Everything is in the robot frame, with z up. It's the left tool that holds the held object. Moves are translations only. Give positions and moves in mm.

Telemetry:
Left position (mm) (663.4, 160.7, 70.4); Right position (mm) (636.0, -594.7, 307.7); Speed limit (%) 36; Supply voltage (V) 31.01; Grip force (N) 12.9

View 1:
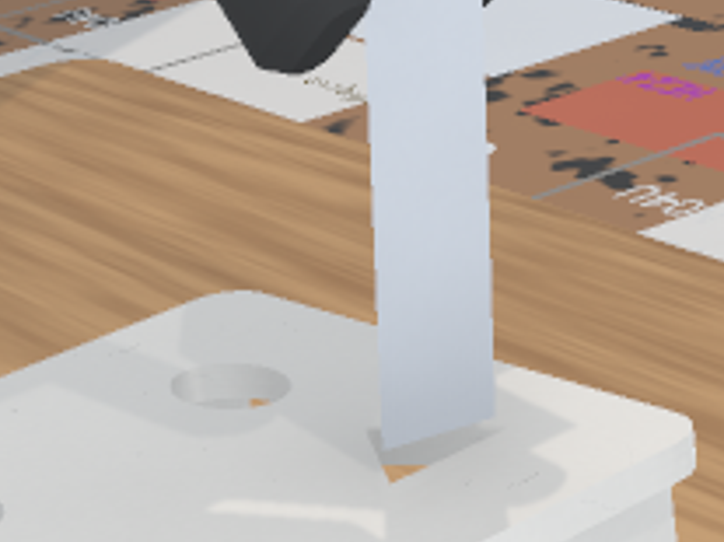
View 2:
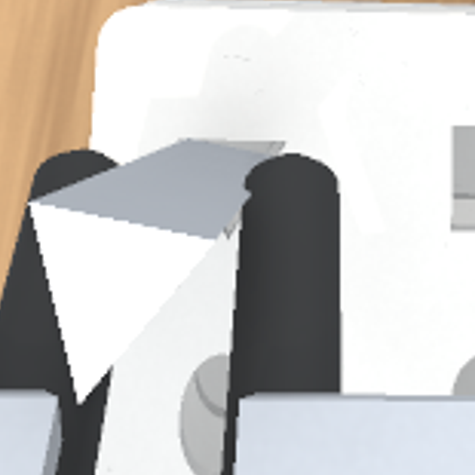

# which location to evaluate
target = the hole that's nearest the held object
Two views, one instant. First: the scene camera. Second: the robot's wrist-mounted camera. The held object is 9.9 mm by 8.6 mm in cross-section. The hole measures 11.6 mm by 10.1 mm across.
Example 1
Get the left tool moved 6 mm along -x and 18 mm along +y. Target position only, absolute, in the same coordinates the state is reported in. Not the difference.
(657.4, 178.7, 70.4)

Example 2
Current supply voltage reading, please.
31.01 V
